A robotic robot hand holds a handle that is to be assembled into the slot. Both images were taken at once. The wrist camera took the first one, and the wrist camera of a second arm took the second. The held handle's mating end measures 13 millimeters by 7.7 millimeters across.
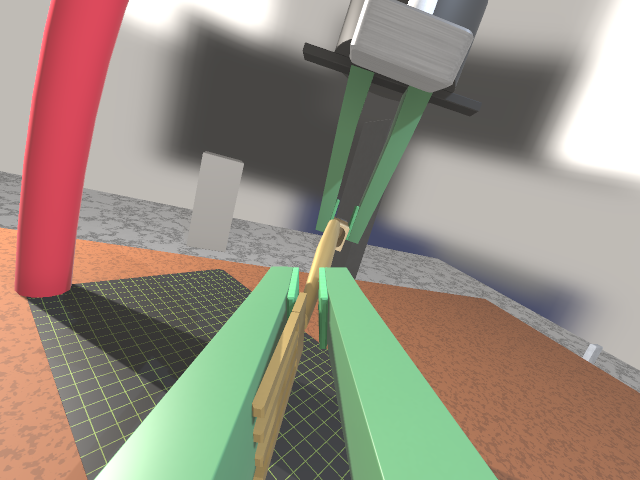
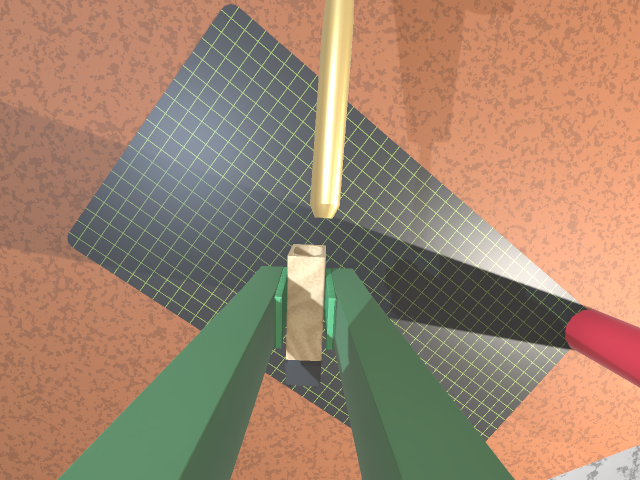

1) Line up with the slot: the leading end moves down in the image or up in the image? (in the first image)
down

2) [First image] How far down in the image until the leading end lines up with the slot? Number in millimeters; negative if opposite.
8.2

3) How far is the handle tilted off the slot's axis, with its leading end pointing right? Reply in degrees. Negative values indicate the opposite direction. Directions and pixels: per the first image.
4.3

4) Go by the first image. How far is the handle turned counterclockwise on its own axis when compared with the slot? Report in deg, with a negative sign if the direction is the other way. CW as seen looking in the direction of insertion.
15.9

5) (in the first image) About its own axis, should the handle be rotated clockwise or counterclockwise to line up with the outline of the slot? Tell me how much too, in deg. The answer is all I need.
15.9 deg clockwise

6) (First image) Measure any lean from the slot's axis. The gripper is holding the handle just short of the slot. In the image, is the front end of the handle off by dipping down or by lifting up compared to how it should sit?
up

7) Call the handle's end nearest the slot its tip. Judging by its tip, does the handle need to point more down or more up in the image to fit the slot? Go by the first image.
down

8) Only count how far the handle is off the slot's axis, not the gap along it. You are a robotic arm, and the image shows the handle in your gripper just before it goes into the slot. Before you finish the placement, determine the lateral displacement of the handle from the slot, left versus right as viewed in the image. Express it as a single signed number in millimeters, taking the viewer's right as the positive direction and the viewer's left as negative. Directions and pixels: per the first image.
-1.9 mm

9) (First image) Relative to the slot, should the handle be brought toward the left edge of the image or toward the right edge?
It should be brought toward the right edge.
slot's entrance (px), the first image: [336, 237]
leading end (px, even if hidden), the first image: [334, 227]
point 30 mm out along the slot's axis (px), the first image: [336, 245]
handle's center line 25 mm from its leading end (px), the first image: [330, 238]
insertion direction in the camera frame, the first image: [0.06, -0.18, 0.98]
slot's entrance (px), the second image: [308, 250]
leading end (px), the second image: [323, 217]
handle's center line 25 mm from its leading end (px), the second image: [329, 135]
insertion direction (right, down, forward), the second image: [-0.04, 0.98, 0.20]
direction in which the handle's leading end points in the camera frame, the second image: [-0.07, 1.00, 0.07]
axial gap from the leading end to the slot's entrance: 12.1 mm
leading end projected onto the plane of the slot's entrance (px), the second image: [321, 256]
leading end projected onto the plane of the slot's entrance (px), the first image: [334, 225]

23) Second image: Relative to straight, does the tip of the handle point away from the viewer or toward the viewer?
toward

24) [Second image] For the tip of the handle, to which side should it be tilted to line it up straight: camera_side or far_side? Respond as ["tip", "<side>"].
["tip", "far_side"]
